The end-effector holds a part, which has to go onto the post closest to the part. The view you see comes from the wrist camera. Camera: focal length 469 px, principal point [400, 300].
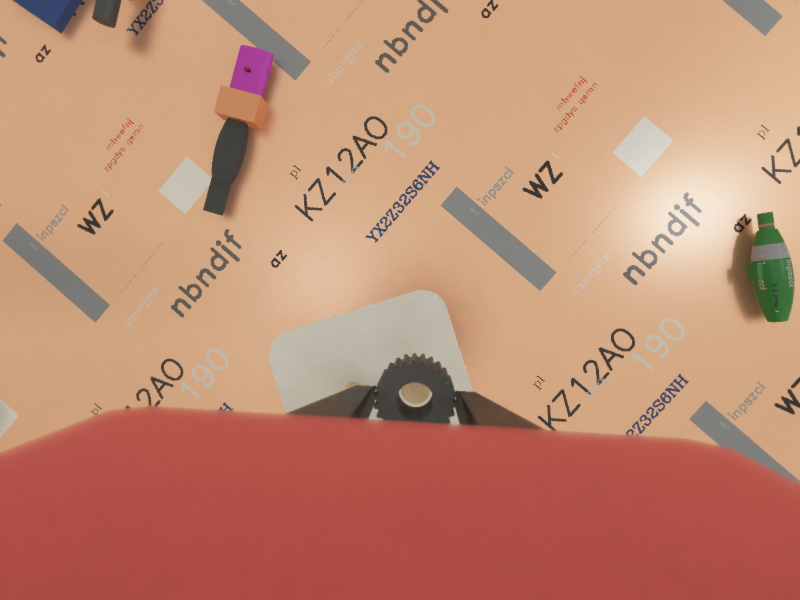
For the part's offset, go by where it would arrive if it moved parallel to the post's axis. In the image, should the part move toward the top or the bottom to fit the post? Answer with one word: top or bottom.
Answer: bottom

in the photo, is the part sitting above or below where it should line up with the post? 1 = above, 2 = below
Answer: 1

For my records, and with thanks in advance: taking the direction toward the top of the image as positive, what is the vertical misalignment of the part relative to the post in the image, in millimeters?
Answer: +3.8 mm
